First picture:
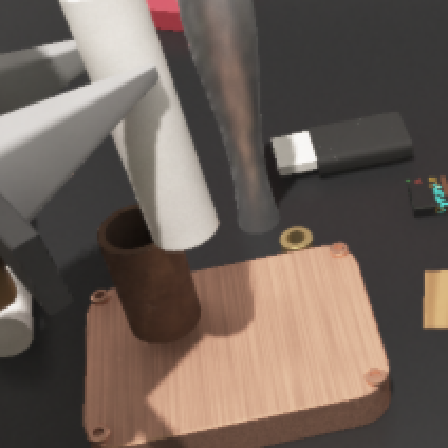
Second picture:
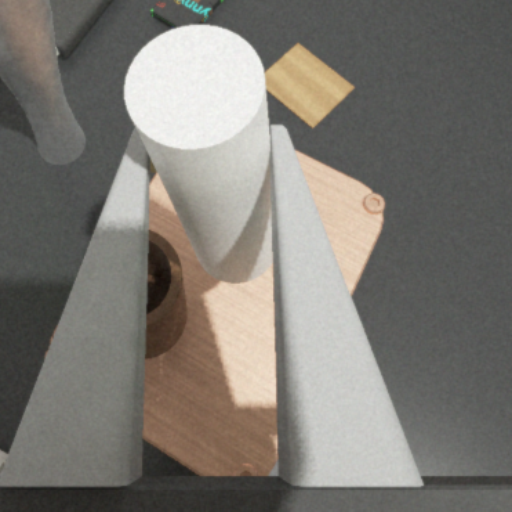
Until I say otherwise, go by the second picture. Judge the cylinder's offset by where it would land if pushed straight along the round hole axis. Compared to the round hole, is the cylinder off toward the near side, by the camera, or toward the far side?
Toward the far side, 2 mm.

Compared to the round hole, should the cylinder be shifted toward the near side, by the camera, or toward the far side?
Toward the near side, 2 mm.

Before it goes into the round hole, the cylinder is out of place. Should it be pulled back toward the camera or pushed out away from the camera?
Pulled back

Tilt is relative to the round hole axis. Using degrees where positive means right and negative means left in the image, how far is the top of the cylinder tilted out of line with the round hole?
-6°

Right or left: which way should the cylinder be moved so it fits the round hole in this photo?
left
